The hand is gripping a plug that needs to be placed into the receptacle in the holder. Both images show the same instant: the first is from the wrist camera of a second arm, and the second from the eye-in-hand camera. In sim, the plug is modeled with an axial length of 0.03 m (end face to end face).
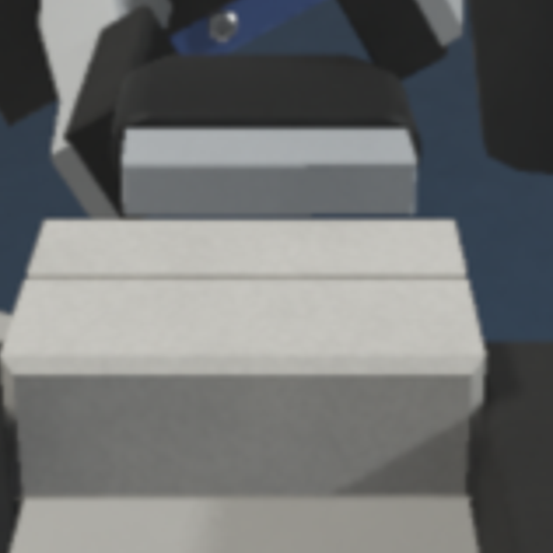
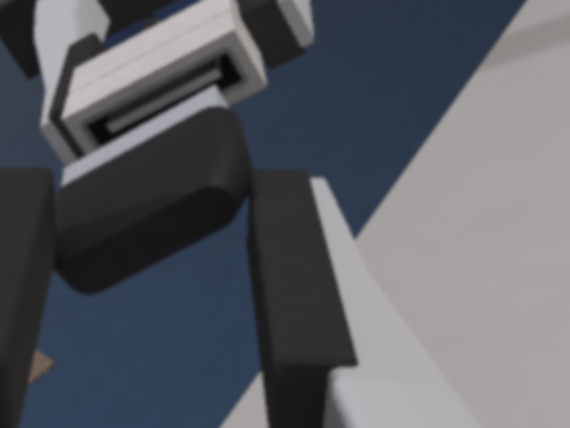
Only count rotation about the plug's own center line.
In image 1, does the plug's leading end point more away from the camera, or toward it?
toward
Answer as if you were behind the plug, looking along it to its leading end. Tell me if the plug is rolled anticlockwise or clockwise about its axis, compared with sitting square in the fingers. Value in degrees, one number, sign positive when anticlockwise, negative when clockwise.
31
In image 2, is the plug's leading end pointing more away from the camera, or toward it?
away
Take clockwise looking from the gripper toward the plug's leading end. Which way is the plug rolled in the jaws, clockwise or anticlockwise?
anticlockwise
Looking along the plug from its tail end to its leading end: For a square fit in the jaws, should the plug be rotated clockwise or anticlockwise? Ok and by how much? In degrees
31° clockwise
